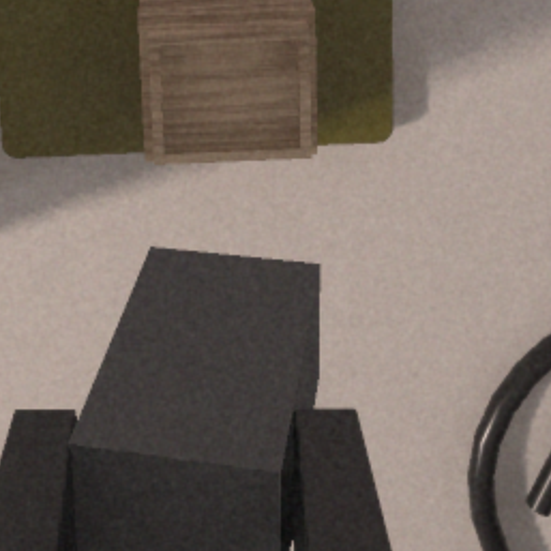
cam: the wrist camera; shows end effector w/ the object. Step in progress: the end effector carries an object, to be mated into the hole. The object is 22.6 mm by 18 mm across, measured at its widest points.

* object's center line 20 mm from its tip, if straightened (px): [245, 397]
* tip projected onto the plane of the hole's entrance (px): [211, 111]
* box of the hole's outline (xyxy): [159, 39, 300, 154]
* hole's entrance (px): [230, 97]
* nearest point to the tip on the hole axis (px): [263, 293]
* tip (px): [235, 312]
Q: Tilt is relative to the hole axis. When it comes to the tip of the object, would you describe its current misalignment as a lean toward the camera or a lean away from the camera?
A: Toward
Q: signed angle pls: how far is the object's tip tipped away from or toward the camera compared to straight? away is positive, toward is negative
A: -6°
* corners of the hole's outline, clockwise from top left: [159, 45], [298, 39], [300, 148], [164, 154]
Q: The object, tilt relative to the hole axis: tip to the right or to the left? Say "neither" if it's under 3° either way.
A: right
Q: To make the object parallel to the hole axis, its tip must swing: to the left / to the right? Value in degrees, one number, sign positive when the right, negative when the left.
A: -14
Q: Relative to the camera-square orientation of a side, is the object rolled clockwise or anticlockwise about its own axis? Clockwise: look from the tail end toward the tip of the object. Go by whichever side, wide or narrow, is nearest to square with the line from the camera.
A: anticlockwise
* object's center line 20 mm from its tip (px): [206, 415]
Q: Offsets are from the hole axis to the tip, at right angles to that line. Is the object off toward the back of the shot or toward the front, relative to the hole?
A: Toward the back
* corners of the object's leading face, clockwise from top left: [150, 246], [320, 263], [319, 378], [155, 358]
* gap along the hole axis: 79 mm
